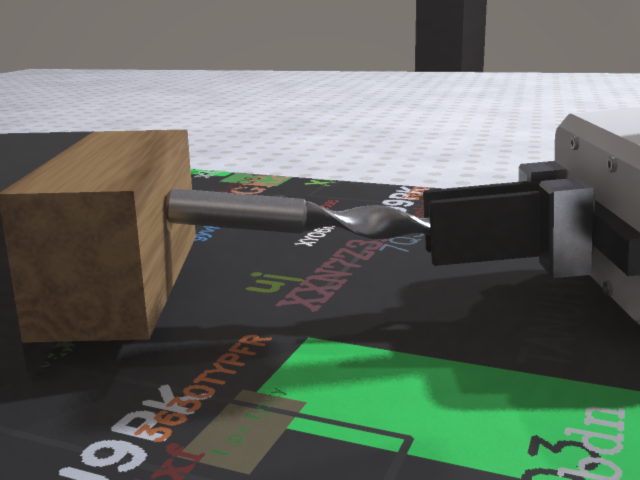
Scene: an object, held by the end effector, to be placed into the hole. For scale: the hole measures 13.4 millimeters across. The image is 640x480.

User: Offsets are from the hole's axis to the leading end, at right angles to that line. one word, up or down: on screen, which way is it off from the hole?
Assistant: up

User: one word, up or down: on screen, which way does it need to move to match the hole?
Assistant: down

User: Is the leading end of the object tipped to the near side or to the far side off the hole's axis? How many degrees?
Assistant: near side, 2°

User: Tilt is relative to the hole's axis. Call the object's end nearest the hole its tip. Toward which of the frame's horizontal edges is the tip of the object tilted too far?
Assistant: Toward the top edge

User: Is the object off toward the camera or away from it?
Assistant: toward

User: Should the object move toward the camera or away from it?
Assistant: away
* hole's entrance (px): (169, 212)
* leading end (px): (168, 205)
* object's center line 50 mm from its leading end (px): (318, 217)
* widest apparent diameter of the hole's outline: 39 px
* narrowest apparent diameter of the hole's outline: 8 px
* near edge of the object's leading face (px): (165, 205)
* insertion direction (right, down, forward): [-1.00, 0.02, -0.01]

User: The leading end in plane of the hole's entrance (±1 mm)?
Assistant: yes
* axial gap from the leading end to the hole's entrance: 0.7 mm
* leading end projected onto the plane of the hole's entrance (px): (166, 205)
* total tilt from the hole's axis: 6°
